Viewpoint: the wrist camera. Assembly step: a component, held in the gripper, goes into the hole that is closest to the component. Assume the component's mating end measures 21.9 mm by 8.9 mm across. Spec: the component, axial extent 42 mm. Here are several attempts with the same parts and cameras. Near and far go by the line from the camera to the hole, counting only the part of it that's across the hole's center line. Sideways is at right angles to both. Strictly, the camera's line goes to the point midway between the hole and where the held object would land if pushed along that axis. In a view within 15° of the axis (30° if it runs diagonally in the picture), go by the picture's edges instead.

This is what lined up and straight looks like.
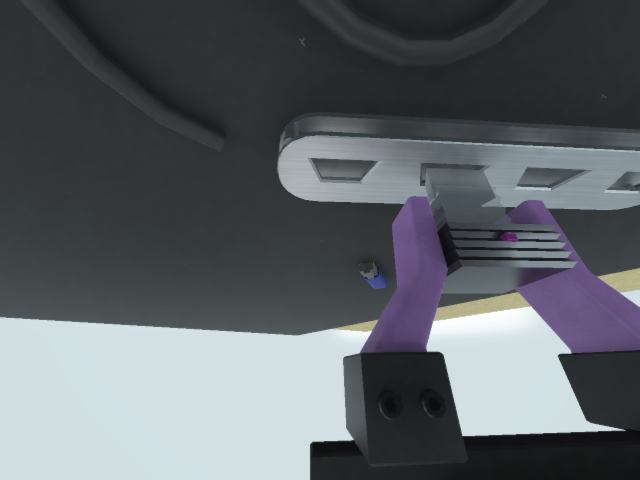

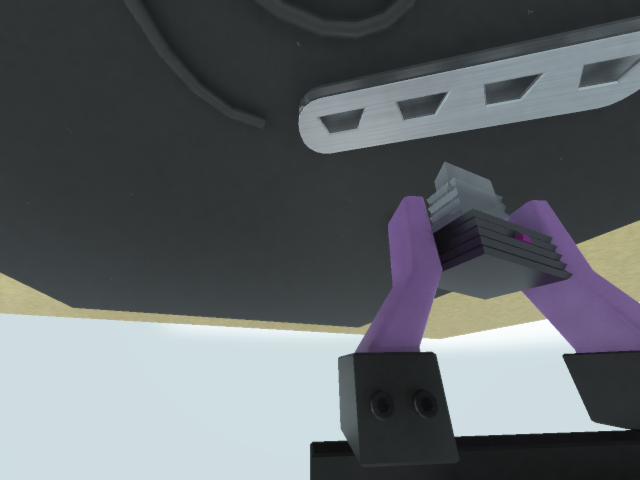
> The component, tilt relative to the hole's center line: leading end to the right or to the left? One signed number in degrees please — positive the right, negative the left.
5
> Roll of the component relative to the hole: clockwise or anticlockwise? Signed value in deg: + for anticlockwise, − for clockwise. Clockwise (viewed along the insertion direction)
-31
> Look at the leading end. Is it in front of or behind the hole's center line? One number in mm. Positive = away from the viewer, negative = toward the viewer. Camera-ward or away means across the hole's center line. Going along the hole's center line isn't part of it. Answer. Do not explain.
-1.0
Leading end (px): (457, 178)
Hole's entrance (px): (420, 108)
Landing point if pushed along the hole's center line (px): (426, 103)
